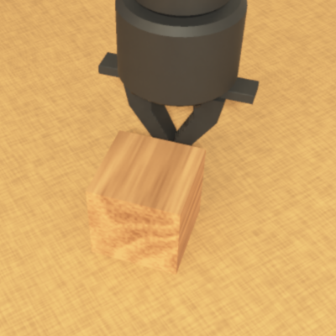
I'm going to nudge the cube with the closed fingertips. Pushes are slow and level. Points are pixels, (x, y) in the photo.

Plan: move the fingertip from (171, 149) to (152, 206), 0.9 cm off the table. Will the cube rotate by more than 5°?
No
